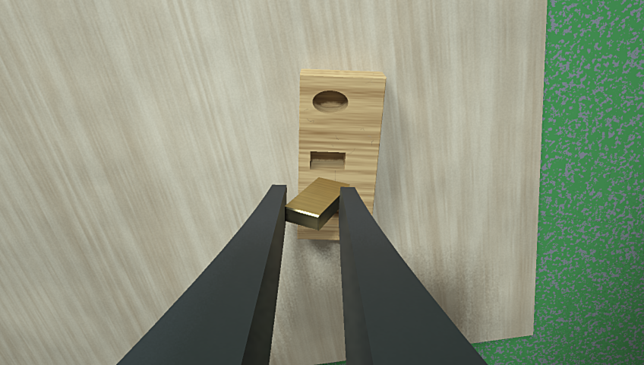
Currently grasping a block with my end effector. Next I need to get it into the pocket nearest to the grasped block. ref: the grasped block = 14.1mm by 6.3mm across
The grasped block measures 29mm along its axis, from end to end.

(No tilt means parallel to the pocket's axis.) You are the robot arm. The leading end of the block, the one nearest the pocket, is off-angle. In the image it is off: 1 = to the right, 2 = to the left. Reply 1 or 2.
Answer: 1
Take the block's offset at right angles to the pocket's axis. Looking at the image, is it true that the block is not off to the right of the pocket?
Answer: No
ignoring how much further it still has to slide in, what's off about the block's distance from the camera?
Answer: it's too close
